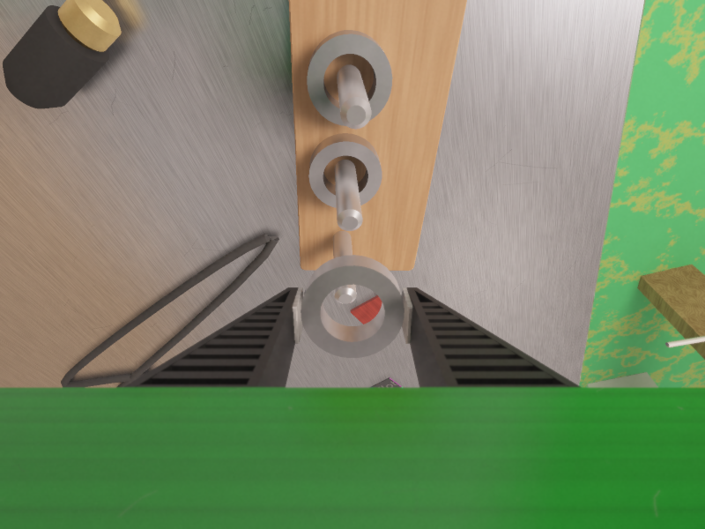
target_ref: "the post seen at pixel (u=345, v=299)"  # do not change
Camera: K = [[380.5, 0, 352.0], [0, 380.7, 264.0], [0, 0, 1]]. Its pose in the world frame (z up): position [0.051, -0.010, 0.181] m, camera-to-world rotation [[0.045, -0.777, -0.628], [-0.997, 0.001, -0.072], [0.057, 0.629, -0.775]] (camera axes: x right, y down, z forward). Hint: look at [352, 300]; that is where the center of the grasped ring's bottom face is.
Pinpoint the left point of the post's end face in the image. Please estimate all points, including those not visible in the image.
[338, 299]

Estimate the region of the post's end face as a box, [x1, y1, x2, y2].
[338, 294, 352, 303]

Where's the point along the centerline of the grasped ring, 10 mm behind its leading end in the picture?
[352, 313]

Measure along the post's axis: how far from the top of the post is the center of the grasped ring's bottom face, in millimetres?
28.4 mm

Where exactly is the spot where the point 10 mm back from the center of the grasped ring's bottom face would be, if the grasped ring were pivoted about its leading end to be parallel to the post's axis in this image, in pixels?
[354, 320]

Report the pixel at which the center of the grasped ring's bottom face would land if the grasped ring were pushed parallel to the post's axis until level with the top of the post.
[348, 252]

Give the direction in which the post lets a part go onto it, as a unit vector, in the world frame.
[0.00, 0.00, -1.00]

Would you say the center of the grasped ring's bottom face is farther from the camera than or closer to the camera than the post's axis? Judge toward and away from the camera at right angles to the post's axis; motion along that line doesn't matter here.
closer

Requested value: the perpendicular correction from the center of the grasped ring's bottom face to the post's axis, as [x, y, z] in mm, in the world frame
[-27.0, 0.4, 0.0]

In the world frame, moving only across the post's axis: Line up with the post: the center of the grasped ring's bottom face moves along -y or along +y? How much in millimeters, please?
+y, 0.4 mm

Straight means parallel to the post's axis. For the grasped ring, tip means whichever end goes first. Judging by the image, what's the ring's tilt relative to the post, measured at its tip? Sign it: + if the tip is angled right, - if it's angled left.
2°

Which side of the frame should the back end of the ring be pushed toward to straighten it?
Right

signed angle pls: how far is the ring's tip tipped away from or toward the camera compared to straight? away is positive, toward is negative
+19°

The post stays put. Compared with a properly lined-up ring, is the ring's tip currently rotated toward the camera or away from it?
The tip is rotated 19° away from the camera.
